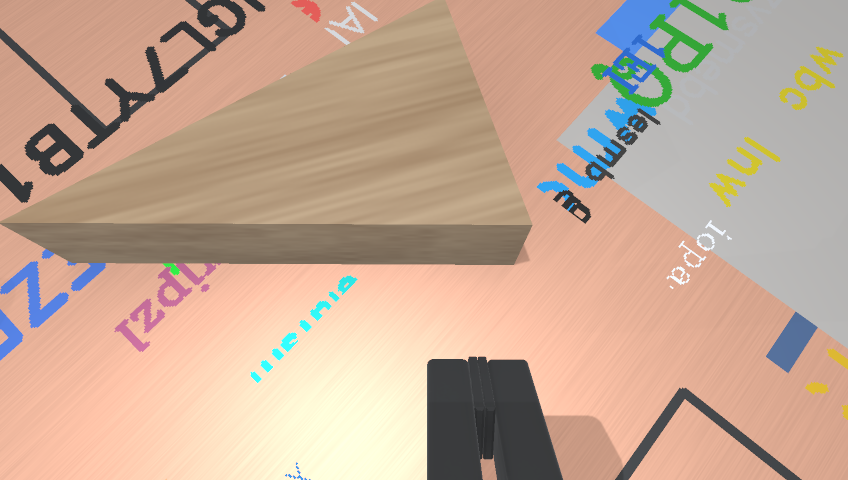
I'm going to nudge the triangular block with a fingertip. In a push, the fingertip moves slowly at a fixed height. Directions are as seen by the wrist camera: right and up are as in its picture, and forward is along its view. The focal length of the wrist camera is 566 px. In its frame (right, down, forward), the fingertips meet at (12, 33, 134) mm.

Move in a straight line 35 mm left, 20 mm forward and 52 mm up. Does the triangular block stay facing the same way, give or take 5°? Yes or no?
Yes

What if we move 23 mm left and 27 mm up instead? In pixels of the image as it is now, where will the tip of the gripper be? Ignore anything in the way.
(379, 265)

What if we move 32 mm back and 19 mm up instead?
(492, 318)
